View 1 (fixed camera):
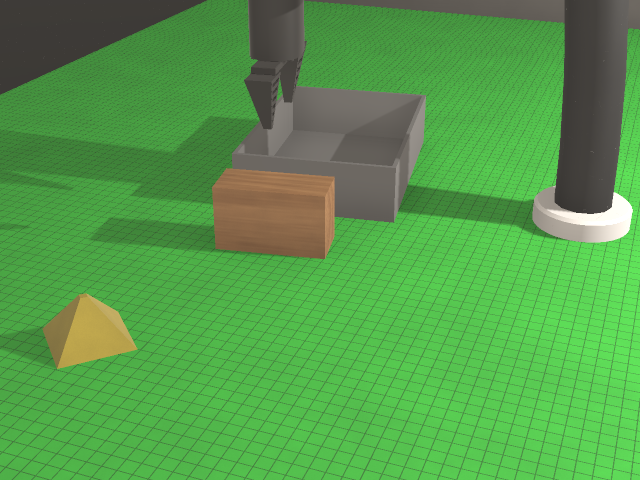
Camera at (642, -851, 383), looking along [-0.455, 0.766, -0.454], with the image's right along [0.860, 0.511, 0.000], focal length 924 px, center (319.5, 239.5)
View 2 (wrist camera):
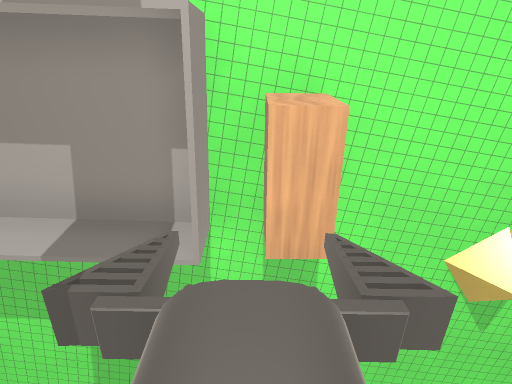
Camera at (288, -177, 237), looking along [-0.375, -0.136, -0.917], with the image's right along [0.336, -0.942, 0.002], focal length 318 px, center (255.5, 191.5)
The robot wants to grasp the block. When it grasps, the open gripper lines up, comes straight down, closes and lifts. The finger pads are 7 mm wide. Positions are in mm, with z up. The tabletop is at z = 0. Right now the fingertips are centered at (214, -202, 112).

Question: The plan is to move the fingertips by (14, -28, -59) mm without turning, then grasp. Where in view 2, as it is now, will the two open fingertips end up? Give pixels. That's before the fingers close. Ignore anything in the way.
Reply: (248, 182) and (355, 184)

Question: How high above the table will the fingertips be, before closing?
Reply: 53 mm

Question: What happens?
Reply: It's held firmly, and lifts cleanly.

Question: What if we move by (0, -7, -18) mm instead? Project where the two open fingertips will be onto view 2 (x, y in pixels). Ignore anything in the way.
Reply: (200, 222) and (330, 224)
